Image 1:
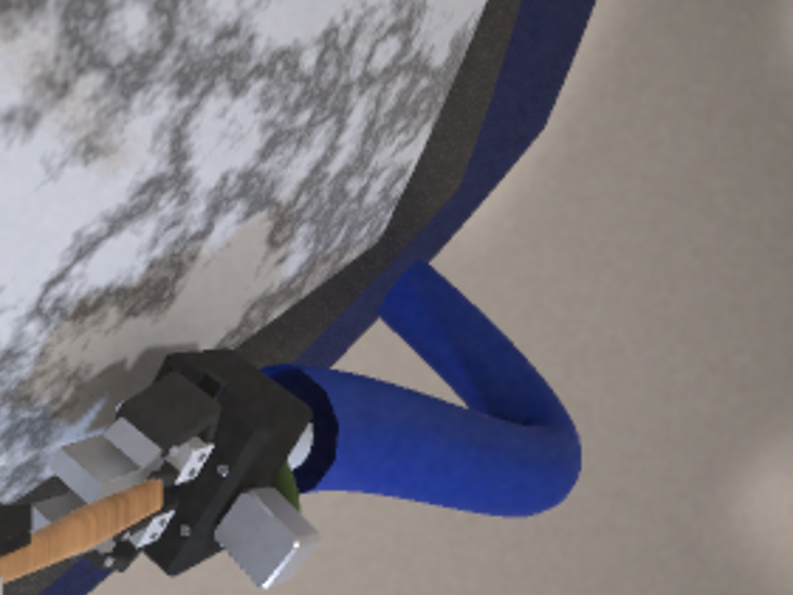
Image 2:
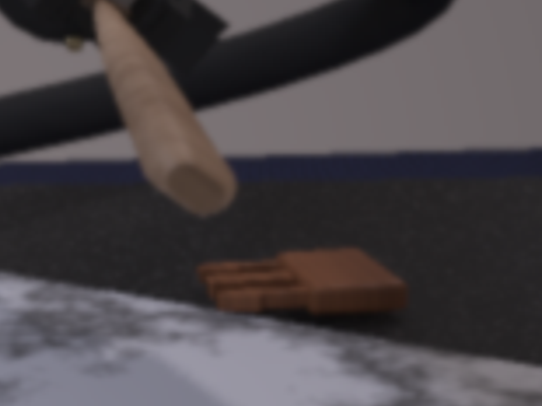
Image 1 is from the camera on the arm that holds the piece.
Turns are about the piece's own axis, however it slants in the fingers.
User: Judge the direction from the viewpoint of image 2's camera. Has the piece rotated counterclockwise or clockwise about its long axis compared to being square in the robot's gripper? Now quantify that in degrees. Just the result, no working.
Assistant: 0°
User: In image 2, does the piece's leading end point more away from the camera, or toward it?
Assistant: toward
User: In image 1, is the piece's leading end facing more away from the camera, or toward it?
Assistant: away
